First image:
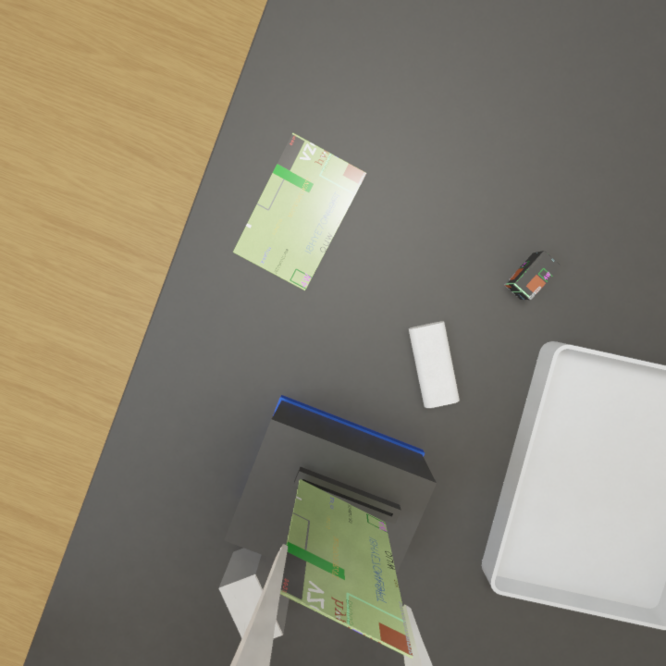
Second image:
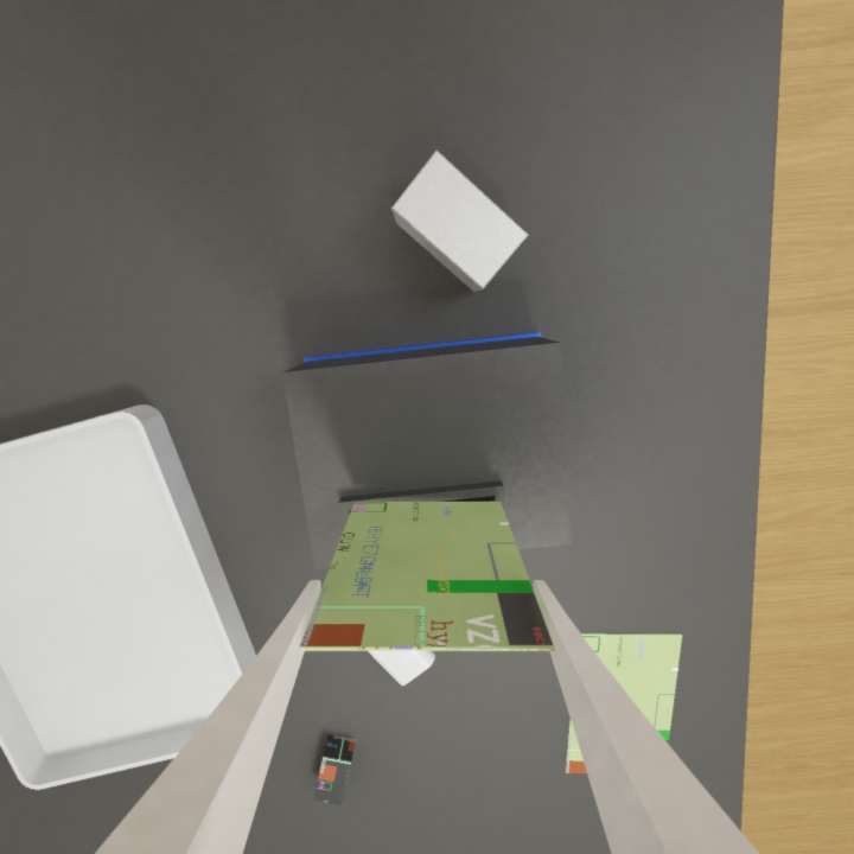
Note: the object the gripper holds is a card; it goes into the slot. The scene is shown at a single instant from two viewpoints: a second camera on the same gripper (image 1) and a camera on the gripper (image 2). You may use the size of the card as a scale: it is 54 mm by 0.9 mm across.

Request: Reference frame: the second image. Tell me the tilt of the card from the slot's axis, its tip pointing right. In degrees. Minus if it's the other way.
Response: 0.2

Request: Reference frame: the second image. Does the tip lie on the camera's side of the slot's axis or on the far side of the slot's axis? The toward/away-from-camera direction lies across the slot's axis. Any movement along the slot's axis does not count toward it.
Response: camera's side

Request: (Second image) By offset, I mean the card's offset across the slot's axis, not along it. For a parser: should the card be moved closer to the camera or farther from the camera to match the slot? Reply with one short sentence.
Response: It should be moved farther from the camera.

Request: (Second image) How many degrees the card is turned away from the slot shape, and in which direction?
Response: 6.1° clockwise

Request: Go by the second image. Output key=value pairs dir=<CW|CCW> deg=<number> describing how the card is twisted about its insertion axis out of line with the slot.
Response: dir=CW deg=6.1

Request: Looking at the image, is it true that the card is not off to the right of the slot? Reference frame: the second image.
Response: No

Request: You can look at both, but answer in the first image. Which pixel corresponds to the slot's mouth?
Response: (347, 497)

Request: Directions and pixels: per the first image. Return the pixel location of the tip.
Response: (342, 501)

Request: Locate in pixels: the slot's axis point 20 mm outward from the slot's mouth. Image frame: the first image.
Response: (348, 517)

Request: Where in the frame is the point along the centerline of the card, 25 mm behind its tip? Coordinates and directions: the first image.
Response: (343, 526)

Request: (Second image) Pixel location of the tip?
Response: (427, 502)

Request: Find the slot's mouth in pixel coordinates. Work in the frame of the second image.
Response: (422, 505)

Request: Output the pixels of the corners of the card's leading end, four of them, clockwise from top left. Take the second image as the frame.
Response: (358, 501), (496, 501), (496, 504), (358, 503)

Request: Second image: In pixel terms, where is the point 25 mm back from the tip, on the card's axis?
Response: (427, 530)

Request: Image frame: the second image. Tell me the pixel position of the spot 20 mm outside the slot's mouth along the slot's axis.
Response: (421, 527)

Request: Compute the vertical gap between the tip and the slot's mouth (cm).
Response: 0.23

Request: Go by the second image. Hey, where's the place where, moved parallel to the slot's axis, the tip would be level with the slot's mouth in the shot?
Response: (427, 500)

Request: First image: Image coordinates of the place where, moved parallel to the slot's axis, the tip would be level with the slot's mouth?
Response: (342, 499)

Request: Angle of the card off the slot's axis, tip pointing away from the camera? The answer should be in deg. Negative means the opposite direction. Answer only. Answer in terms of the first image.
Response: -0.1

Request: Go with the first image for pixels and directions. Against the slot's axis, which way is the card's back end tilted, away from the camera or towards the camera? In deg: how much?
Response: 0.1 degrees away

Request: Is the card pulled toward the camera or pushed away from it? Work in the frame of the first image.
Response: pushed

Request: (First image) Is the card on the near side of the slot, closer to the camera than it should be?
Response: No
